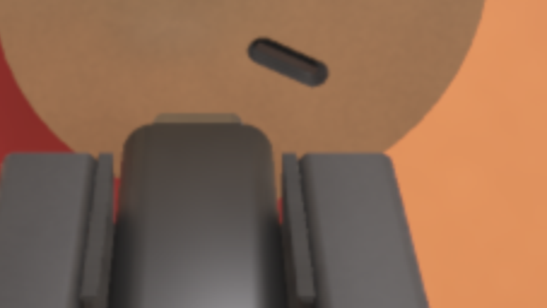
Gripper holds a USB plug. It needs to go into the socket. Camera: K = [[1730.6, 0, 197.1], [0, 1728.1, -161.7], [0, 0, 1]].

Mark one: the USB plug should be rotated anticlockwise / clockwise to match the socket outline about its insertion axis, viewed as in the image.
clockwise
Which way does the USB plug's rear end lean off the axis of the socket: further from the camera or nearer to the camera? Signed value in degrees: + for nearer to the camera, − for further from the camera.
5
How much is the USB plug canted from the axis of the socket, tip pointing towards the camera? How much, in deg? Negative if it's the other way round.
-5
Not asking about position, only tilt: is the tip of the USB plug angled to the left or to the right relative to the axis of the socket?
Right
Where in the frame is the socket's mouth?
(288, 62)
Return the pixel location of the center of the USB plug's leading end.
(197, 124)
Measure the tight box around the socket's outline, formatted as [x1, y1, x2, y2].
[247, 37, 328, 86]
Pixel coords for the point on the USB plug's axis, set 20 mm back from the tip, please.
(197, 227)
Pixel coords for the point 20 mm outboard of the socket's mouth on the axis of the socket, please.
(328, 161)
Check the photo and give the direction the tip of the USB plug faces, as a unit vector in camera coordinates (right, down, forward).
[0.00, -0.25, 0.97]
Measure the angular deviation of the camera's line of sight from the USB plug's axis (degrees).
24°
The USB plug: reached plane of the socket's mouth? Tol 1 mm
No
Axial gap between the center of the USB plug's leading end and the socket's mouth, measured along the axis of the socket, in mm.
8 mm
